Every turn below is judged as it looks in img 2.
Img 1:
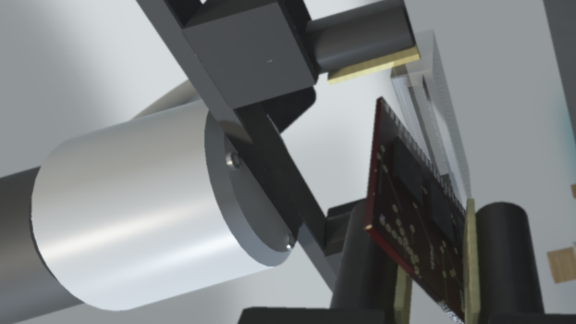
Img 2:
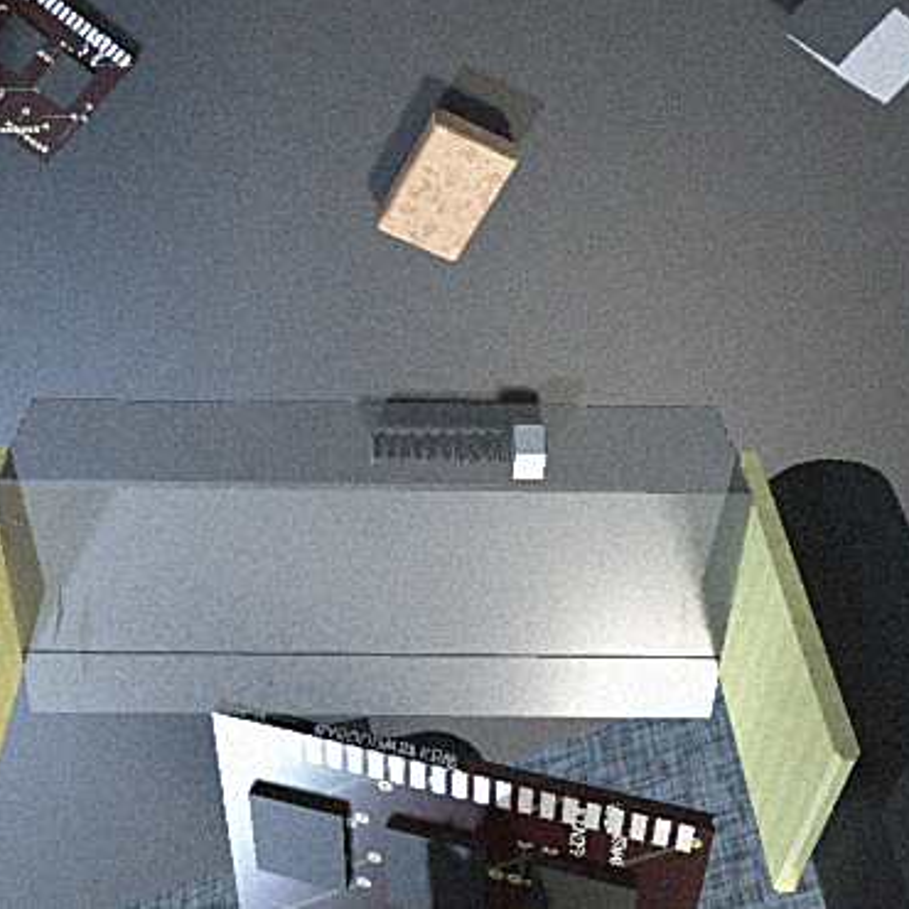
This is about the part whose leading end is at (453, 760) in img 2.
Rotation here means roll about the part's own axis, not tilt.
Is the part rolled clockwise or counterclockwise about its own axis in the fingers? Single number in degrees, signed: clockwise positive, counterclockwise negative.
30

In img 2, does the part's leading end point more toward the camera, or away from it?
Toward
